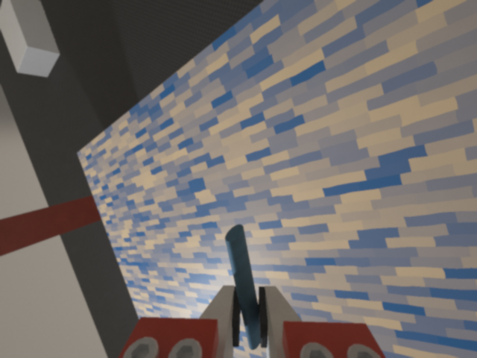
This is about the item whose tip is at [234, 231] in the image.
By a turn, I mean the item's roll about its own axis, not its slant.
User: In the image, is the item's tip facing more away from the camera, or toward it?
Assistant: Toward

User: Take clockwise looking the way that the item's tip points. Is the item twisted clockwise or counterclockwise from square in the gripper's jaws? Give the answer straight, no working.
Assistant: Counterclockwise
